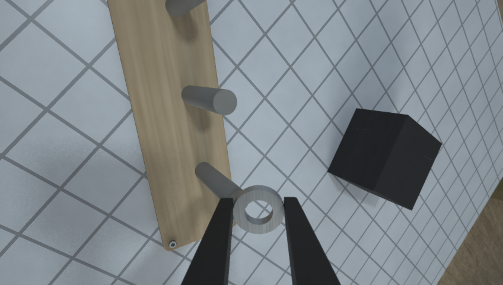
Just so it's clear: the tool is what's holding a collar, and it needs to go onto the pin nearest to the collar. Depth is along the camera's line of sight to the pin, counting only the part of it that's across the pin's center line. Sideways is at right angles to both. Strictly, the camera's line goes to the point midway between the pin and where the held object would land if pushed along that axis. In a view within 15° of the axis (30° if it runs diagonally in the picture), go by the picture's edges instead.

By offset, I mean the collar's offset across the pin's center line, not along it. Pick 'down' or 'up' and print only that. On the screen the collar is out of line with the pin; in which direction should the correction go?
down
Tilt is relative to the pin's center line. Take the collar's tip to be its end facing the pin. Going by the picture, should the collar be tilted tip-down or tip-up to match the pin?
tip-down
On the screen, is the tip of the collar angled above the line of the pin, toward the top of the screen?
Yes
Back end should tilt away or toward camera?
away
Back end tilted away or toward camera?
toward
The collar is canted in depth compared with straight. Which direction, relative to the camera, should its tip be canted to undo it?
Toward the camera
